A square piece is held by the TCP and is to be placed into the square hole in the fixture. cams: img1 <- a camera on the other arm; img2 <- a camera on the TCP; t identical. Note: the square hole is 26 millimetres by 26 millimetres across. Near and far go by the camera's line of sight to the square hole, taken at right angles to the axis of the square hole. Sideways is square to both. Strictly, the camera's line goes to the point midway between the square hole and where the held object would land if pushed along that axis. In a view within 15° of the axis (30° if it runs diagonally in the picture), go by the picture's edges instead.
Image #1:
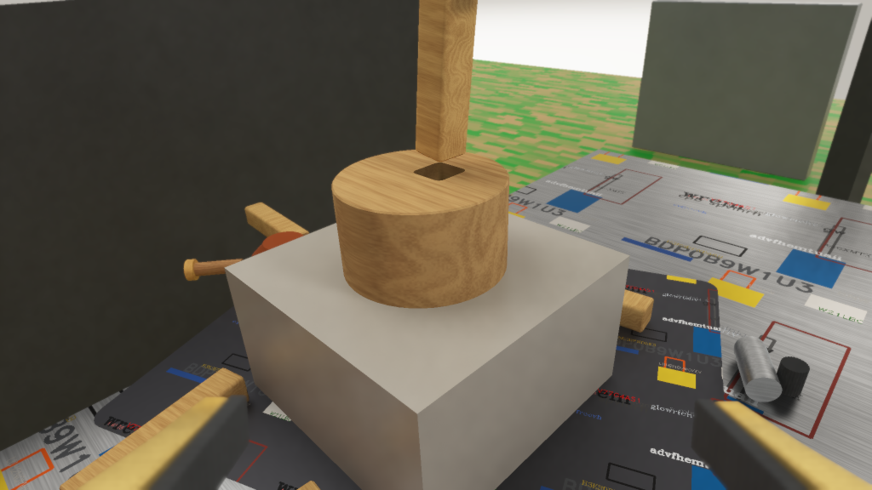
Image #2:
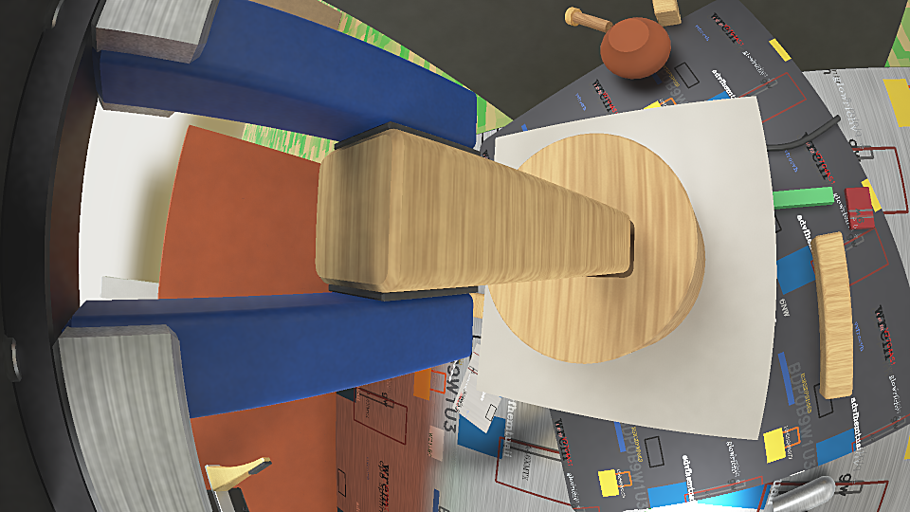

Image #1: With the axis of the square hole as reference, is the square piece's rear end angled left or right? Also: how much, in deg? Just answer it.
Right, 5°
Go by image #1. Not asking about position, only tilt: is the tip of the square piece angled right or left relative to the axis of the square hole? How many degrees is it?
Left, 5°
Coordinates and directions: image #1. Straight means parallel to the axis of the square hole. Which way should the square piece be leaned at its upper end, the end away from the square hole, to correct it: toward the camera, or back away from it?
Back away from it
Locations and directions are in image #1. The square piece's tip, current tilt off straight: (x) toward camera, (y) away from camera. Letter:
y
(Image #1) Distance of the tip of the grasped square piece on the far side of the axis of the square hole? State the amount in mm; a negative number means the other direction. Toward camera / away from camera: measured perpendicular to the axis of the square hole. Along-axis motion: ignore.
2.0
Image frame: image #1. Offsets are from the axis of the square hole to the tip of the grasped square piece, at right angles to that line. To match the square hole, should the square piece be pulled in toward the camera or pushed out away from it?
Pulled in
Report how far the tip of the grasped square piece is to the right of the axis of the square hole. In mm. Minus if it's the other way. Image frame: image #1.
1.2
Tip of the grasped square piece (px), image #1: (440, 152)
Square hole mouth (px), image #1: (439, 171)
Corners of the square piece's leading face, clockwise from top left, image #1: (415, 150), (441, 142), (465, 153), (439, 162)
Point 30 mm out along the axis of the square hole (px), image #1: (437, 125)
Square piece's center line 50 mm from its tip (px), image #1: (444, 72)
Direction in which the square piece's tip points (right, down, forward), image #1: [-0.04, 0.83, 0.55]
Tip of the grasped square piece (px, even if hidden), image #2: (603, 242)
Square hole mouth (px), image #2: (606, 248)
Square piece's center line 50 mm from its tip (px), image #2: (549, 235)
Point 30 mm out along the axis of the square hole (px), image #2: (582, 236)
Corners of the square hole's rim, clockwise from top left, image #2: (581, 221), (634, 218), (633, 277), (579, 276)
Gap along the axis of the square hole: 11.9 mm
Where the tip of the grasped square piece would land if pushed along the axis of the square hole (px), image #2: (611, 246)
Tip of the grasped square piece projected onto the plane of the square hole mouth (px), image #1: (441, 170)
